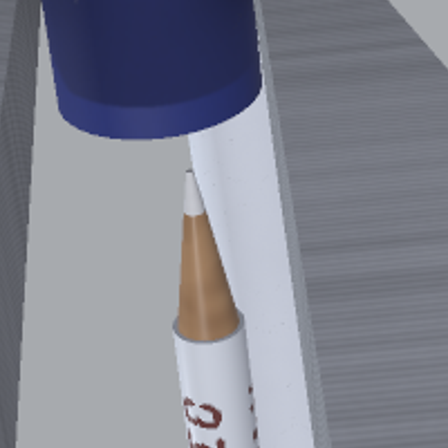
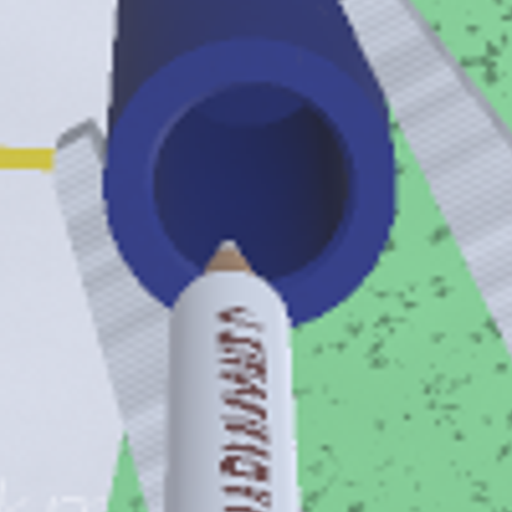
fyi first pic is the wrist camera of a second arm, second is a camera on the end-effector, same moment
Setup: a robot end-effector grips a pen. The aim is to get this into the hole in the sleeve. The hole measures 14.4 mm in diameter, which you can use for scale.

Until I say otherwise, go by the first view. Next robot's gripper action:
It's lined up and straight, so slide it straight in.

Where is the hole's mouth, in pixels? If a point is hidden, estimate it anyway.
(159, 91)

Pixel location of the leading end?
(189, 170)

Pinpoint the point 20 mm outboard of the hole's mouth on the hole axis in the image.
(180, 253)

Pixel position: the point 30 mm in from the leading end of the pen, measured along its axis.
(218, 399)

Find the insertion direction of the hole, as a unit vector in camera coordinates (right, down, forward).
[-0.11, -0.91, -0.41]

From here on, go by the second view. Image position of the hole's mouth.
(250, 189)

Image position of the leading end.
(228, 245)

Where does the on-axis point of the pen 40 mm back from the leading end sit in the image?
(230, 430)

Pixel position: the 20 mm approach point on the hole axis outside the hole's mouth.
(253, 270)

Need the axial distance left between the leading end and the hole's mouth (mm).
9.7 mm

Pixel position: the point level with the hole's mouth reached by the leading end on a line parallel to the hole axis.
(227, 206)

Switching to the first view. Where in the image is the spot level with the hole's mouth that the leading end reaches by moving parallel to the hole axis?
(179, 90)

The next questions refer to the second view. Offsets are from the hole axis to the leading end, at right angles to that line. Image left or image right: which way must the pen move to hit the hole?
Image right

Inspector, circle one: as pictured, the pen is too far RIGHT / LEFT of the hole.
Left
